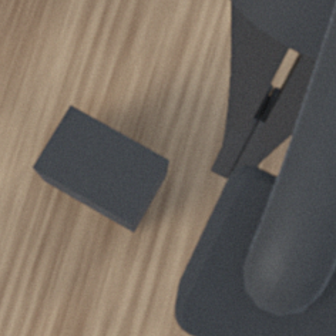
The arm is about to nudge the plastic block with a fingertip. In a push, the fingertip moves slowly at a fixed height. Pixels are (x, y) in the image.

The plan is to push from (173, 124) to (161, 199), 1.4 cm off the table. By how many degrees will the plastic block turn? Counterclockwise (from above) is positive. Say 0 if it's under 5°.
-32
